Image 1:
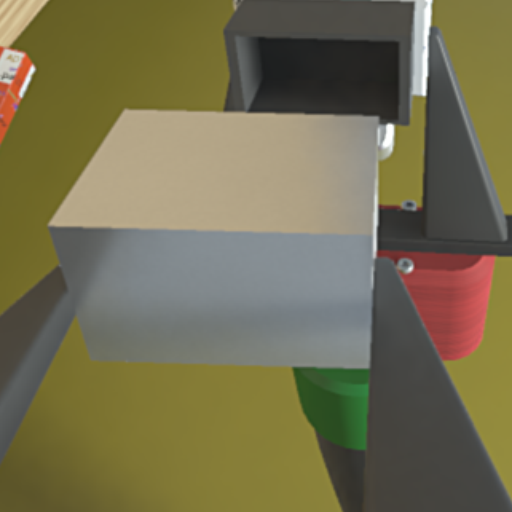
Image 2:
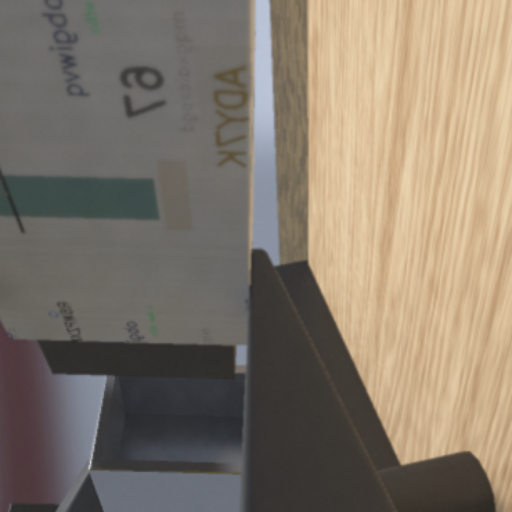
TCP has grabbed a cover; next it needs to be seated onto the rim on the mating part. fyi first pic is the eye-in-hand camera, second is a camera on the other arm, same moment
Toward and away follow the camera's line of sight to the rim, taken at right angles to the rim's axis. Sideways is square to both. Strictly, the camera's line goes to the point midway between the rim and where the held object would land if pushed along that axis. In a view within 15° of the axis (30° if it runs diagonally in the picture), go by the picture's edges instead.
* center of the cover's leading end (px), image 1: [258, 176]
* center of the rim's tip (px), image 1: [319, 79]
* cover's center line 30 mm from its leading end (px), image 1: [224, 292]
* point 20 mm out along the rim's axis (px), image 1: [302, 131]
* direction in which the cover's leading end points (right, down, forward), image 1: [0.02, -0.57, 0.82]
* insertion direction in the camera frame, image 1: [0.08, -0.59, 0.80]
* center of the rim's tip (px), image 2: [151, 332]
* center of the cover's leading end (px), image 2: [190, 414]
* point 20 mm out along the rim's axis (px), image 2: [160, 377]
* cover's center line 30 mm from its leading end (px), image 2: [191, 458]
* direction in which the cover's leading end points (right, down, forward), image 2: [0.07, -0.69, -0.72]
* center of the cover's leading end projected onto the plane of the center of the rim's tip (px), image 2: [182, 359]
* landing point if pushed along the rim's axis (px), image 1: [285, 104]
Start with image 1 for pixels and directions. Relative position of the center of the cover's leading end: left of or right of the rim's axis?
left
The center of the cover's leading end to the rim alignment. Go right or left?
right
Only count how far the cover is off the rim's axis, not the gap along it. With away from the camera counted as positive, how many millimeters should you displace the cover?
-8.3 mm
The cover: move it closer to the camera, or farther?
Closer
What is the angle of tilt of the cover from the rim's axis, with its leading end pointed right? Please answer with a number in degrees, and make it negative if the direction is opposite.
-3
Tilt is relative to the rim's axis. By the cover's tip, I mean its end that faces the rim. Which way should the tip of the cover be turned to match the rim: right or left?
Right
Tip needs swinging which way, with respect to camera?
Toward the camera.
